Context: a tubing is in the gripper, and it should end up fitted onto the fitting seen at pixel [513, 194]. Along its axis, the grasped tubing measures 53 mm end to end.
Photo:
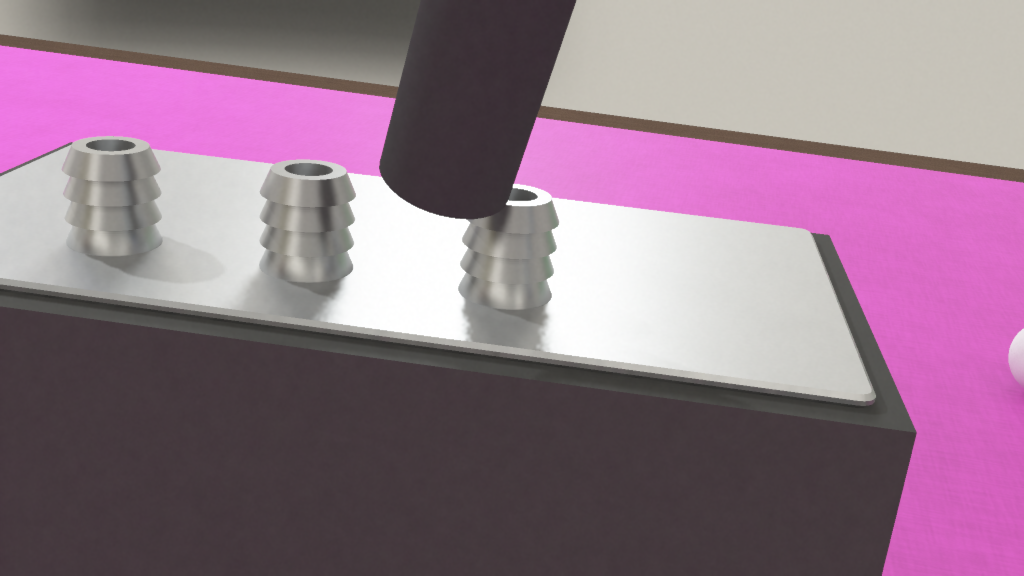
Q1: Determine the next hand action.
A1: Swing the tubing's rear end 11.4 degrees to the left and 15.4 degrees further from the camera, pivoting on its lower end. Move the tubing 12 mm to the right and 12 mm further from the camera. Then guide it straight on.
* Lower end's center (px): (444, 180)
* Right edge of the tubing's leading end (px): (508, 197)
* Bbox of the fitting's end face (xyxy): [475, 183, 551, 205]
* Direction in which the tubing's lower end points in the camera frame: [-0.28, 0.77, 0.57]
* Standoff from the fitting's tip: 5 mm
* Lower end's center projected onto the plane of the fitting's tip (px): (442, 207)
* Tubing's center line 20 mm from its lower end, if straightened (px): (452, 62)
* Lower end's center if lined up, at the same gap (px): (516, 168)
